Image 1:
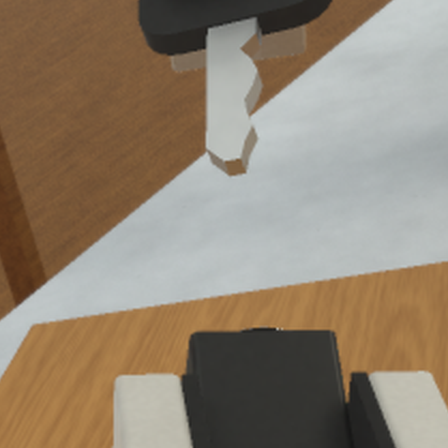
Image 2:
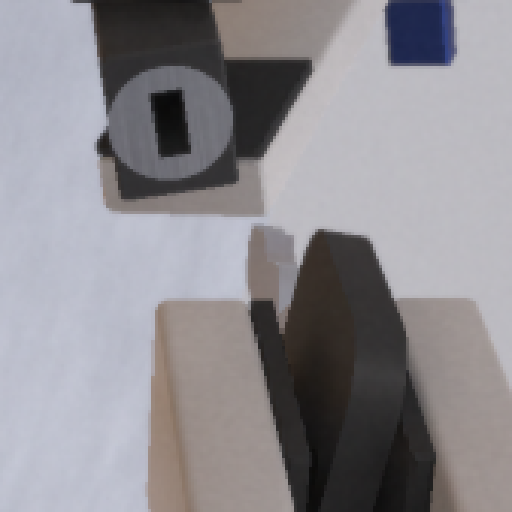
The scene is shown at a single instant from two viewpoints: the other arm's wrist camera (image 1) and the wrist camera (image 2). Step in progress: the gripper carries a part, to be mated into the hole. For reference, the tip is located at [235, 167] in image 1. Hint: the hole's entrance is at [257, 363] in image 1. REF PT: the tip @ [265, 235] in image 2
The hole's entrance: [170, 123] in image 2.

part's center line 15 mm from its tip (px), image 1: [234, 83]
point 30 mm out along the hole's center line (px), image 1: [234, 176]
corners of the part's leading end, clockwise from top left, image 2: [253, 223], [281, 228], [276, 247], [248, 243]
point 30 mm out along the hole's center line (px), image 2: [197, 264]
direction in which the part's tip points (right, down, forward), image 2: [0.01, -0.42, 0.91]
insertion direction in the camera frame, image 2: [0.00, -0.49, 0.87]
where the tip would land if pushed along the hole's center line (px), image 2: [236, 121]
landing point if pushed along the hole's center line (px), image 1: [255, 326]

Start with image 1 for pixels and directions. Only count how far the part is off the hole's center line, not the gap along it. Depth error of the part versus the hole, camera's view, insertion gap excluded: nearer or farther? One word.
nearer

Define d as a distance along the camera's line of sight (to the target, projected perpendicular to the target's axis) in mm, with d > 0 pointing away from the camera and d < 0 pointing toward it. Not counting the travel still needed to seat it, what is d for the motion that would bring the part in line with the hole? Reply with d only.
7

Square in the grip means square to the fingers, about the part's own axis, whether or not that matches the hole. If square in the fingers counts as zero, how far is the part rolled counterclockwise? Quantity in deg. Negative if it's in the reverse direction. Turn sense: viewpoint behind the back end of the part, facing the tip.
-10

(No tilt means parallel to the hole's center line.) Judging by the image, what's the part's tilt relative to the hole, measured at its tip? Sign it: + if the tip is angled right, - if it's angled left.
-5°

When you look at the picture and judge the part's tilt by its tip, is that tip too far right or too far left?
The tip is too far left.

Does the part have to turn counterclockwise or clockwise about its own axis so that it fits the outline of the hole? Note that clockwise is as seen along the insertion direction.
counterclockwise

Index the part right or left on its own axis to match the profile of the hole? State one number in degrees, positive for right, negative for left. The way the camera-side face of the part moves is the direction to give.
+20
